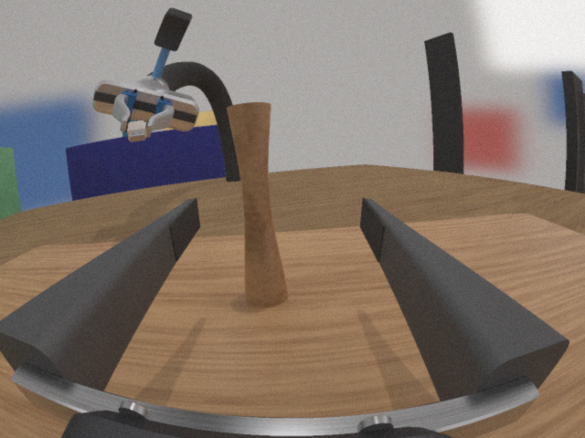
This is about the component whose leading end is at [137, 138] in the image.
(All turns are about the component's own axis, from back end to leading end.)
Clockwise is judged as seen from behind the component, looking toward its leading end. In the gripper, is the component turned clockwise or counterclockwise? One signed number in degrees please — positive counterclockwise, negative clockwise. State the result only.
-18
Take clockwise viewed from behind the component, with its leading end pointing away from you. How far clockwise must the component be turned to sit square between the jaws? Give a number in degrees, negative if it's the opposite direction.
-18
